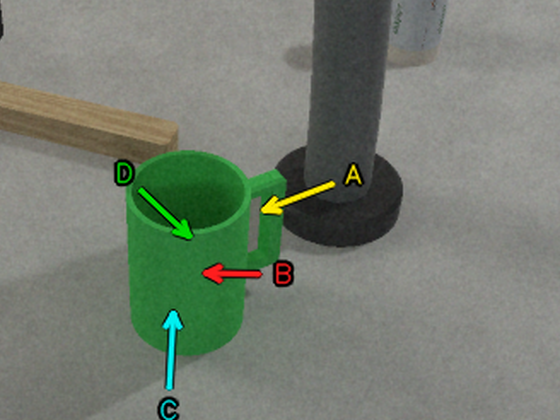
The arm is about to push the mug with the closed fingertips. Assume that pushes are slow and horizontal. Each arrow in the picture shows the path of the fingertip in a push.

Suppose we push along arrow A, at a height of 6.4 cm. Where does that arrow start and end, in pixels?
From (332, 184) to (264, 209)

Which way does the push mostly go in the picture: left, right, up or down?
left

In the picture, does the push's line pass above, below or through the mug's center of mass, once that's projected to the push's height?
Through it

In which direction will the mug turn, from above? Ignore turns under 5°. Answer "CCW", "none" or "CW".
none
